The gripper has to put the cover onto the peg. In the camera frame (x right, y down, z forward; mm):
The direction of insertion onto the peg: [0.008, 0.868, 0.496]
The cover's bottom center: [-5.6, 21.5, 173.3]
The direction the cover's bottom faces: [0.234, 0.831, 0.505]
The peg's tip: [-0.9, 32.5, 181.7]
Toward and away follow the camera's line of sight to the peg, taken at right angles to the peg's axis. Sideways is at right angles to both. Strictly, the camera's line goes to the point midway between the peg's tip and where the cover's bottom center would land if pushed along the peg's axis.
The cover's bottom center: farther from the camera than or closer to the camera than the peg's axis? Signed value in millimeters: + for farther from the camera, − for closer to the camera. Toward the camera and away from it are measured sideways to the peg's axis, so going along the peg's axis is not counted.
-2
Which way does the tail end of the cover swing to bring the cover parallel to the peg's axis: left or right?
Right
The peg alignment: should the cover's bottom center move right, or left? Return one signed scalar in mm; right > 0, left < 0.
5
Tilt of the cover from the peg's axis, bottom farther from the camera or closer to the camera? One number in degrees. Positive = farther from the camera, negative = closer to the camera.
1.1
